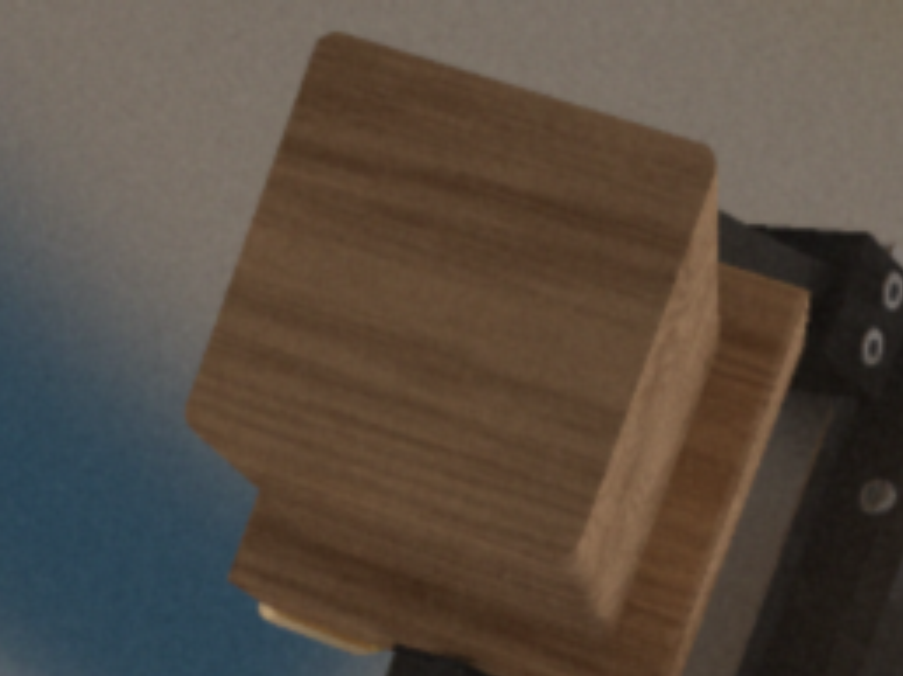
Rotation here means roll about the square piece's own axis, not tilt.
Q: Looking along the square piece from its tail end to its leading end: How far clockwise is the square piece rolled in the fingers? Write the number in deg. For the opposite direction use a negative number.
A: 0
